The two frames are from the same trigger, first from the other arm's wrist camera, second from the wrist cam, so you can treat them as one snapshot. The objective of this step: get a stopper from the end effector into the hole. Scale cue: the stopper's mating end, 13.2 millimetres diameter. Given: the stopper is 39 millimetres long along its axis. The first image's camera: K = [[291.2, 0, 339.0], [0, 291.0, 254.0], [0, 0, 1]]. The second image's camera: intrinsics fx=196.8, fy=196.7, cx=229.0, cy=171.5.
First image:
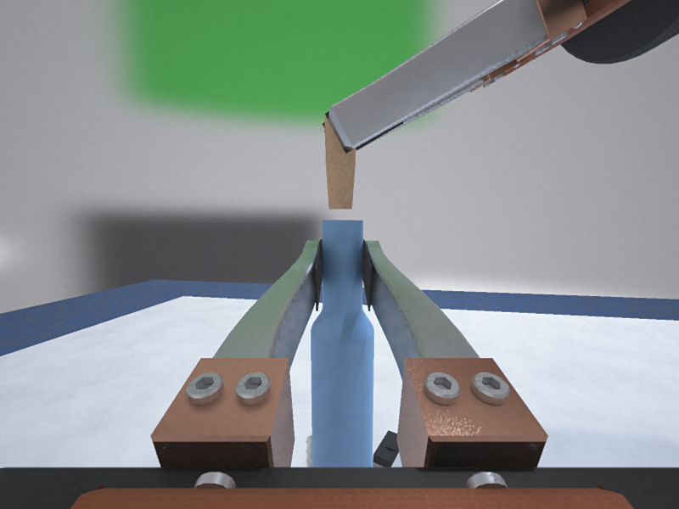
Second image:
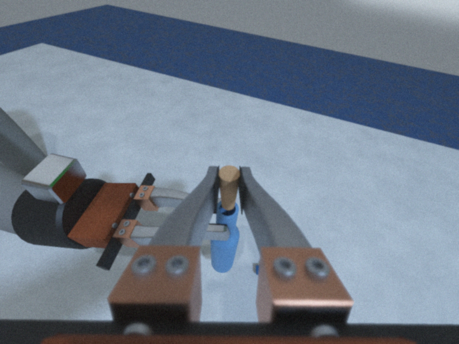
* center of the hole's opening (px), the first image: (342, 220)
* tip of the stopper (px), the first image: (340, 209)
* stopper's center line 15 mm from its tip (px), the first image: (340, 174)
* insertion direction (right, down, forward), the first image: [0.00, 0.99, 0.12]
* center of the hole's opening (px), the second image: (227, 208)
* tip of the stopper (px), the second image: (228, 204)
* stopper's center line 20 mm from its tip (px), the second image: (228, 189)
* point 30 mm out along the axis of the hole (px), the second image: (229, 186)
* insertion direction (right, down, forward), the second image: [-0.06, 0.65, 0.76]
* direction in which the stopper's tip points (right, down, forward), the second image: [-0.02, 0.65, 0.76]
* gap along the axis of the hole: 5.0 mm
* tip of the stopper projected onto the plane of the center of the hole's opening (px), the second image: (227, 207)
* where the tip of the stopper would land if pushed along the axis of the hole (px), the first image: (340, 220)
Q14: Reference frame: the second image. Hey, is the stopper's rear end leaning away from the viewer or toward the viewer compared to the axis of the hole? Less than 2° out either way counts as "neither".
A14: neither
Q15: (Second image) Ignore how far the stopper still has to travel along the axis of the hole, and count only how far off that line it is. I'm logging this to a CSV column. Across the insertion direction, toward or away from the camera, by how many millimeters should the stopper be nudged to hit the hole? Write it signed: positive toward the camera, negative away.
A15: 0.9
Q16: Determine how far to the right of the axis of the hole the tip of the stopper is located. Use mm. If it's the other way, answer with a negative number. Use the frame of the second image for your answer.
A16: +0.3
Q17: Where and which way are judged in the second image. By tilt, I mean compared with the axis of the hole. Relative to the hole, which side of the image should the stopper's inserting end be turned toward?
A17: Left
